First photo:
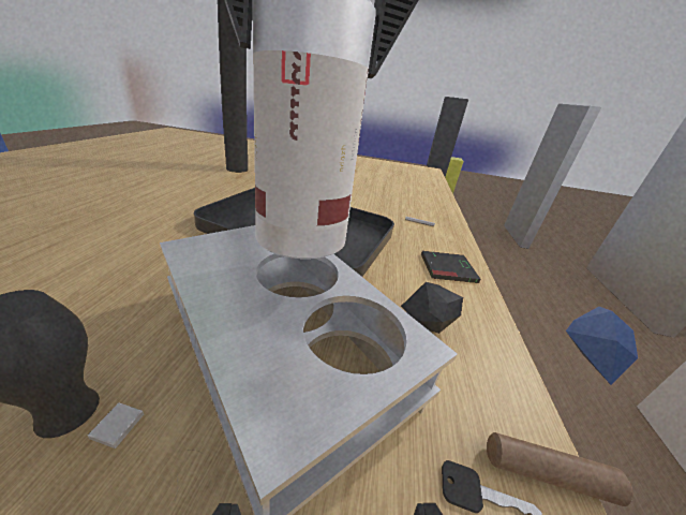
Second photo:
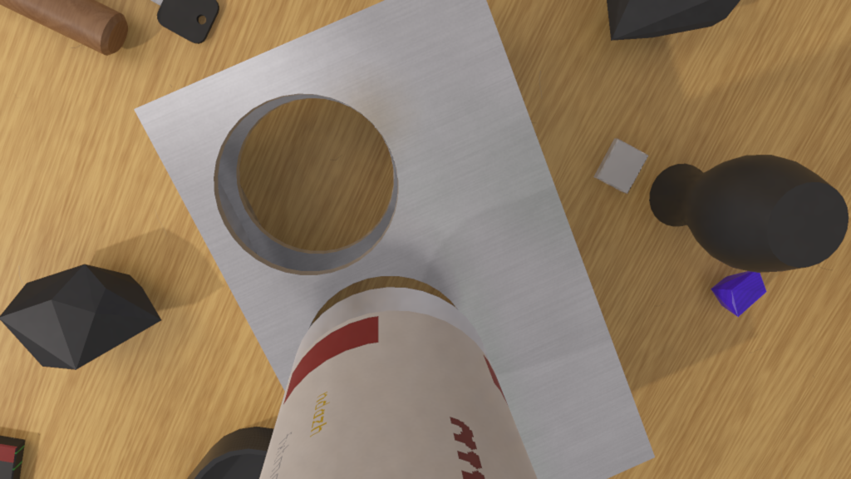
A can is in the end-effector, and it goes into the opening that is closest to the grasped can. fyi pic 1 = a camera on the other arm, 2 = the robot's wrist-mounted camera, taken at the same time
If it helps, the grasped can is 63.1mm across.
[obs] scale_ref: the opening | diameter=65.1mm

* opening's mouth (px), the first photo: x=298, y=271
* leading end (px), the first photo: x=301, y=239
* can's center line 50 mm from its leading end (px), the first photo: x=305, y=168
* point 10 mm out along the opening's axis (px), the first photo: x=298, y=260
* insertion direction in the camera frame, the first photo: [-0.10, 0.86, 0.50]
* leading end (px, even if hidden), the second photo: x=391, y=375
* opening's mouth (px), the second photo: x=388, y=357
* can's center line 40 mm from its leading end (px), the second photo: x=395, y=454
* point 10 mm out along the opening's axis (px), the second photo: x=389, y=368
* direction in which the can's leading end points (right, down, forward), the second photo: [-0.08, -0.27, 0.96]
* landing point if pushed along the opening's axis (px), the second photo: x=388, y=338
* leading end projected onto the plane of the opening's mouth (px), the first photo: x=299, y=276
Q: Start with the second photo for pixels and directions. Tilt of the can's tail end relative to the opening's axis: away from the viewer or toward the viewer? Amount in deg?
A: away, 4°
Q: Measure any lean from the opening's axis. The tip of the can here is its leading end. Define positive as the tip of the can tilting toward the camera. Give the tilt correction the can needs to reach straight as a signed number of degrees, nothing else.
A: -4
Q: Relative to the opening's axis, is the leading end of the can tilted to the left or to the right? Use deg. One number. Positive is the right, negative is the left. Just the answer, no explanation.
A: 1
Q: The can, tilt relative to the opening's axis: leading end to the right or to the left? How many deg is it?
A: right, 1°
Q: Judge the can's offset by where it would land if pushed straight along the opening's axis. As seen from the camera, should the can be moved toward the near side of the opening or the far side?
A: far
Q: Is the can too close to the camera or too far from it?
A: Too close
